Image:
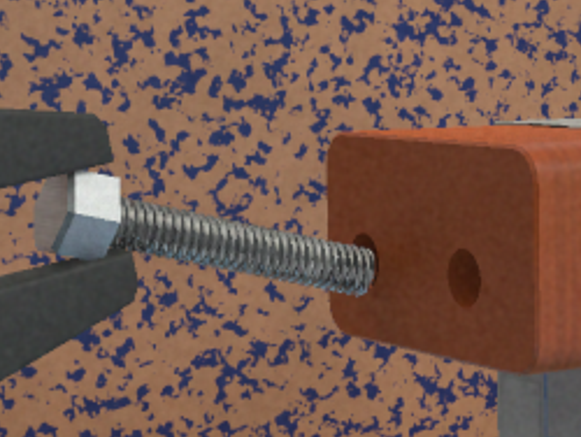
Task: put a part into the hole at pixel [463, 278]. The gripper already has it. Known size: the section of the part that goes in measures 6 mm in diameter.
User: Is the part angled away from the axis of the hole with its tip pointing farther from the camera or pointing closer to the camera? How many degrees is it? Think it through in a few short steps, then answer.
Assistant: If it were straight, the part would be seen about 60° from end-on
It's seen about 59° from end-on
Its rear end leans 60 - 59 = 1° closer to the camera, so its tip points farther from the camera
So: Farther, 1°

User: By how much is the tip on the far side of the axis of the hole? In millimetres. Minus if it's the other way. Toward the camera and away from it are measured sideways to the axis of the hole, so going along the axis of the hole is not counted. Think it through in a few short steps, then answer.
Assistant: Tip at (364, 272), hole at (463, 278)
Gap along the axis ≈ 0.8 mm
Pushed straight in, it lands at (369, 272)
Its miss has a component of 92.9 px farther from the camera
Scale that way ≈ 4.49 px/mm
Offset = 92.9 / 4.49 = 20.7 mm
So: 20.7

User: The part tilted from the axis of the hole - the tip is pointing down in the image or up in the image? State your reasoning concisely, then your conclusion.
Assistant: Tip at (364, 272)
30 mm back along its center line: (133, 225)
If it were straight, that would be at (127, 293)
The difference has a component of 67.2 px up in the image
At about 9.01 px/mm, that's 67.2 / 9.01 = 7.5 mm
Its rear end leans asin(7.5 / 30) = 14° that way, so its tip points down in the image
So: Down

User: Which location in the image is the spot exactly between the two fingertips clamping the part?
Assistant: (114, 205)

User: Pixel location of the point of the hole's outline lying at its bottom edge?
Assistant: (466, 308)

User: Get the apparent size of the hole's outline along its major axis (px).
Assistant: 60 px

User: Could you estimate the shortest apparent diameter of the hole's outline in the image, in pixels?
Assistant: 33 px

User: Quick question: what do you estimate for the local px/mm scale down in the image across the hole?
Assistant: 8.9

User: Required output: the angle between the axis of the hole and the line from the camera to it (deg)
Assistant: 57°

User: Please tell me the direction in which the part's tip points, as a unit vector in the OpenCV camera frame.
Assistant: [0.75, 0.18, 0.64]
